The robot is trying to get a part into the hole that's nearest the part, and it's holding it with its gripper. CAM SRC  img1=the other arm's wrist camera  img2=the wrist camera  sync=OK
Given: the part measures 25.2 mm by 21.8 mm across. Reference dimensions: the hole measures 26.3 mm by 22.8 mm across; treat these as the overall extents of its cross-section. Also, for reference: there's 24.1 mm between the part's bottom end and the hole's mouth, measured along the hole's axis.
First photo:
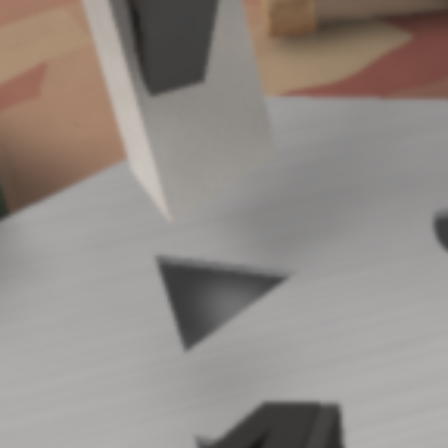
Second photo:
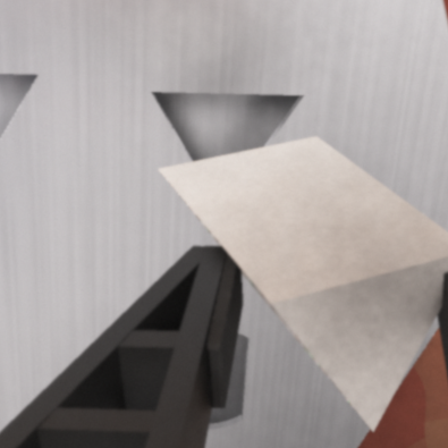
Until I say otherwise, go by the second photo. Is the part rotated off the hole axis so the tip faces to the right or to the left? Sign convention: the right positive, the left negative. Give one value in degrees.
-15.6
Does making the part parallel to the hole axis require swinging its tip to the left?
No
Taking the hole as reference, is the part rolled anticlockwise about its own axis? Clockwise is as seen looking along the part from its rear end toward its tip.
Yes
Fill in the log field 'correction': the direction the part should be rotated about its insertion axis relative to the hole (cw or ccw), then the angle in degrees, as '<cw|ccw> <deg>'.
cw 6.4
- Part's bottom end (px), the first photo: x=193, y=181
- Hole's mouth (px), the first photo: x=212, y=291
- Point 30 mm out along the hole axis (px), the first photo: x=188, y=152
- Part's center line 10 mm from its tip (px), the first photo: x=178, y=124
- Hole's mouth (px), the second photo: x=225, y=134
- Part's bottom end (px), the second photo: x=242, y=196
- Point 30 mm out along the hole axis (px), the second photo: x=246, y=214
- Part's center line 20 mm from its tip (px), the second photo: x=299, y=254
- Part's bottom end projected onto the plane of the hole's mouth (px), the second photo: x=225, y=134
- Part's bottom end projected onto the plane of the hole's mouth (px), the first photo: x=212, y=291
